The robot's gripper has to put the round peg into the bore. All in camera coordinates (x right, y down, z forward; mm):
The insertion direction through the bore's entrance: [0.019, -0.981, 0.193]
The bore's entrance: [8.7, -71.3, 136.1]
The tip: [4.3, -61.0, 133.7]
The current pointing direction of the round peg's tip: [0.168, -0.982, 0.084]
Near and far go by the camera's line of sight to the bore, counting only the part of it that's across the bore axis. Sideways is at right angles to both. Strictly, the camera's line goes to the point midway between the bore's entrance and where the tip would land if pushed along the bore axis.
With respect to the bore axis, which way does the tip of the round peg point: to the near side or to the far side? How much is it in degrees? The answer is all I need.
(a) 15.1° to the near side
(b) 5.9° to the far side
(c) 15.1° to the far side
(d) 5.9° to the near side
d
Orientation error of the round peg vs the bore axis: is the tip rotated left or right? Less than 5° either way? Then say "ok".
right
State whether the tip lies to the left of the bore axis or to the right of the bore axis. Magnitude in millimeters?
4.1 mm left
